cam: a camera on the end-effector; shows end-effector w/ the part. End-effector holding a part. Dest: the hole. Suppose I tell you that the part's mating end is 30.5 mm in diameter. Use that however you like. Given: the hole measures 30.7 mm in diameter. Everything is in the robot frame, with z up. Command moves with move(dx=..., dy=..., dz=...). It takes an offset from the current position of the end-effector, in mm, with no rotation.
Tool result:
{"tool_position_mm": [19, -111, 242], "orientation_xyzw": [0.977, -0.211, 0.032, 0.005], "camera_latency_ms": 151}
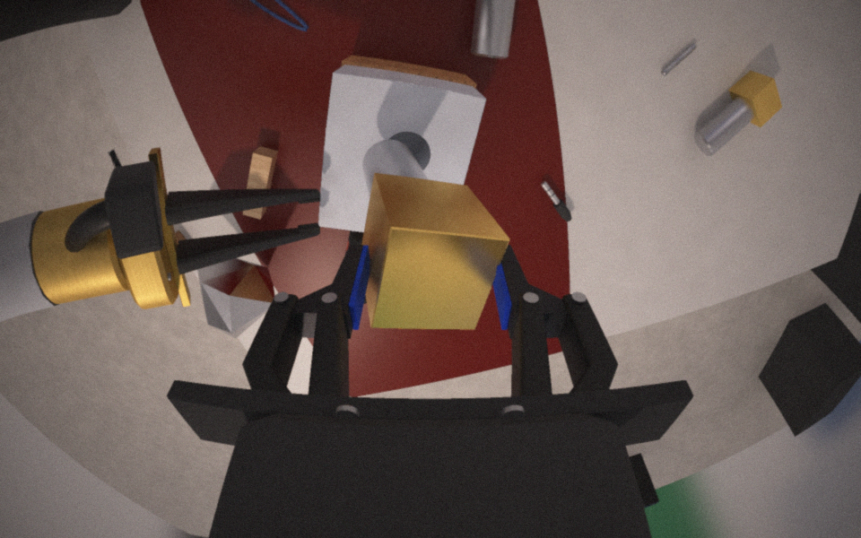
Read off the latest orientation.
[0.977, -0.211, 0.032, 0.005]
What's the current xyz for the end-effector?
[19, -111, 242]
